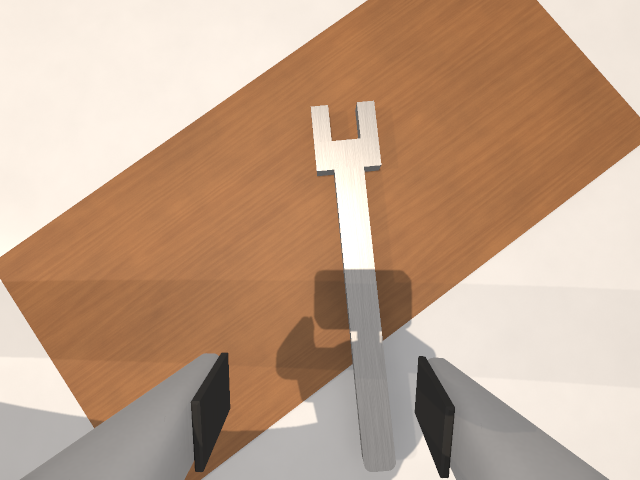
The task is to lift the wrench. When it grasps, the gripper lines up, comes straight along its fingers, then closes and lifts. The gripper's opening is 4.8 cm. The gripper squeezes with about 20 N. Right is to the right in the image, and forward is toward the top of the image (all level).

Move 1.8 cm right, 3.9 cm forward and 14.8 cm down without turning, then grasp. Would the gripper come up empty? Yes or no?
No
